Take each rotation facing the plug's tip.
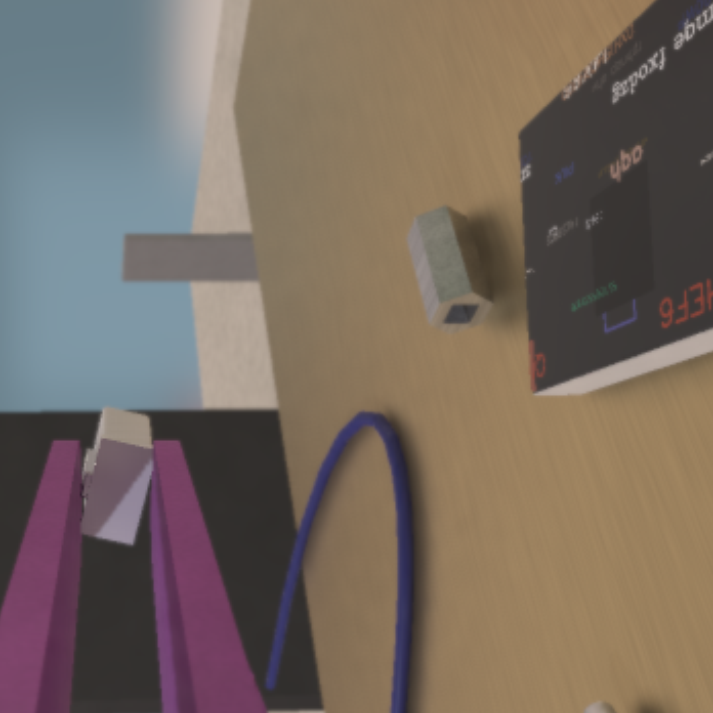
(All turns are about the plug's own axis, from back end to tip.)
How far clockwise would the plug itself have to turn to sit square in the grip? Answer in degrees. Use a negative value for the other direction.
13
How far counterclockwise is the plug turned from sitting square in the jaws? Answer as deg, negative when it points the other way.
13
